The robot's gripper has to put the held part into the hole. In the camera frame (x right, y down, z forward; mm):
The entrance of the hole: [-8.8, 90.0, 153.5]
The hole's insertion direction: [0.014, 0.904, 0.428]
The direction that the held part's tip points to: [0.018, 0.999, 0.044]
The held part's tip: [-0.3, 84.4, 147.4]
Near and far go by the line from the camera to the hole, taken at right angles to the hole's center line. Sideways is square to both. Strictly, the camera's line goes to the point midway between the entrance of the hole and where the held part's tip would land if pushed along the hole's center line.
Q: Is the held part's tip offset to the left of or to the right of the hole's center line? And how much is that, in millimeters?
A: right, 8.4 mm
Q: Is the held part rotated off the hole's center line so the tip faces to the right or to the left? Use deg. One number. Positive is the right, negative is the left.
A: -1
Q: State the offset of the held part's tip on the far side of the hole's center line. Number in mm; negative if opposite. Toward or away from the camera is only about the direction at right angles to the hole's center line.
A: -3.7
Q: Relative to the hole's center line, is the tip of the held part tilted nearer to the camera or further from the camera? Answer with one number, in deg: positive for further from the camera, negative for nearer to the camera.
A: -23
